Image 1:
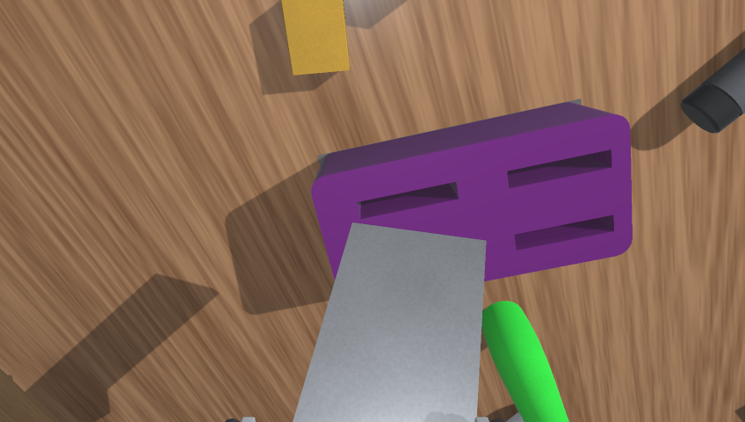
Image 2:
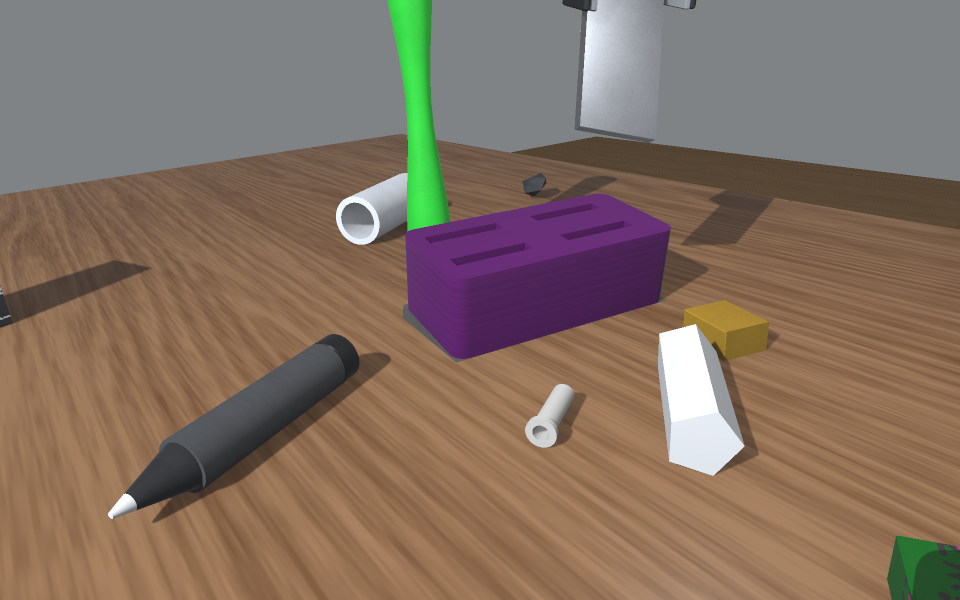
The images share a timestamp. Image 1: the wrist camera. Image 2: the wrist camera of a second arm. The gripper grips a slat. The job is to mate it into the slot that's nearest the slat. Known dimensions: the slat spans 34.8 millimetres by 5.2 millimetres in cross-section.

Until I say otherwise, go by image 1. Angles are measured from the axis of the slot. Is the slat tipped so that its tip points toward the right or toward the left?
Its tip points toward the right.
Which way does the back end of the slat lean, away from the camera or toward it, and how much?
Away from the camera, 26.2 degrees.
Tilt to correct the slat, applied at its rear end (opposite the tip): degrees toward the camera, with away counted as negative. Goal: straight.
26.2°
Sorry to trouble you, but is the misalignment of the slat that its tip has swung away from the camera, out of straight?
No
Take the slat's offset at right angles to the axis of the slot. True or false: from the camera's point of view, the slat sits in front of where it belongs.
True
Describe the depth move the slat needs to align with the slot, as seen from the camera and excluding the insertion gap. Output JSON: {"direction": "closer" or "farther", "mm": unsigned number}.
{"direction": "farther", "mm": 5}
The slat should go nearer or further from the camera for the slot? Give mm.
Further, 5 mm.
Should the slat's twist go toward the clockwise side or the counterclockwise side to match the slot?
counterclockwise
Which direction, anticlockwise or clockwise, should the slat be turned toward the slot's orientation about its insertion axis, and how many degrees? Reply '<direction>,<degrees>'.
anticlockwise,12.6
